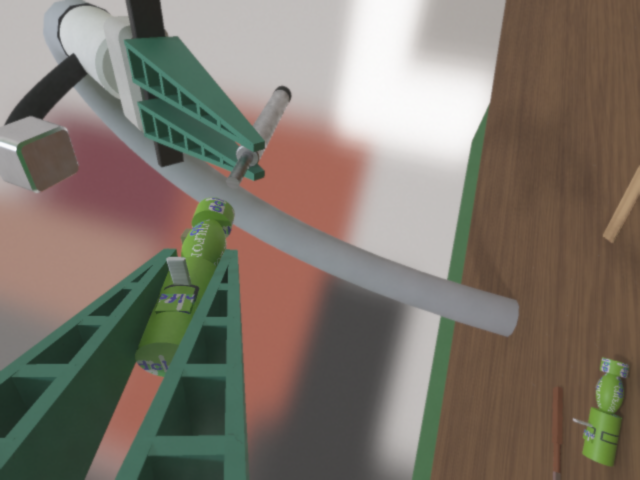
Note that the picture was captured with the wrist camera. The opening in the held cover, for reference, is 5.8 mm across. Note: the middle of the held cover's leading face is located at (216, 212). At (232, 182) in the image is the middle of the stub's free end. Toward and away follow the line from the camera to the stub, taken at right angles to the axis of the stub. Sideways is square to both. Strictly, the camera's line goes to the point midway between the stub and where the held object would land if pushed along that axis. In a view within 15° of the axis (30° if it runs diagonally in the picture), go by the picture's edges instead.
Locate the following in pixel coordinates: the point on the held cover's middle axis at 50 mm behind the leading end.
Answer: (180, 323)
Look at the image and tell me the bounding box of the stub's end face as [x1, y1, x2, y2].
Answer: [226, 176, 239, 188]
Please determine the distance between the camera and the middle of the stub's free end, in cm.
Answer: 15.2 cm
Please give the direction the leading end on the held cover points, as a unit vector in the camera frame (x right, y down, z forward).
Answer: [-0.03, -0.64, 0.77]
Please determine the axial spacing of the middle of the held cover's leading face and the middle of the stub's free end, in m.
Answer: 0.017 m
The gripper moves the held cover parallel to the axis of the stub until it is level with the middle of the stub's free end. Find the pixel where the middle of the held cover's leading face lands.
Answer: (230, 188)
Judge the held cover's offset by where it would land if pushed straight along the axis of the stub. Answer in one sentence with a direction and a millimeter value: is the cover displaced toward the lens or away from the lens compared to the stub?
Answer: It is displaced 3 mm away from the lens.
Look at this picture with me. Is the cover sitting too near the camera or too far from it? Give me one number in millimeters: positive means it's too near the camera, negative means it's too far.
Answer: -3 mm
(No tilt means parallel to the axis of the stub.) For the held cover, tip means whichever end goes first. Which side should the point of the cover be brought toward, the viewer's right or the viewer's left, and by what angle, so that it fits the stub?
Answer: The viewer's right, 7°
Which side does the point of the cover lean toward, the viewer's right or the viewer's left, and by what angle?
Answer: The viewer's left, 7°
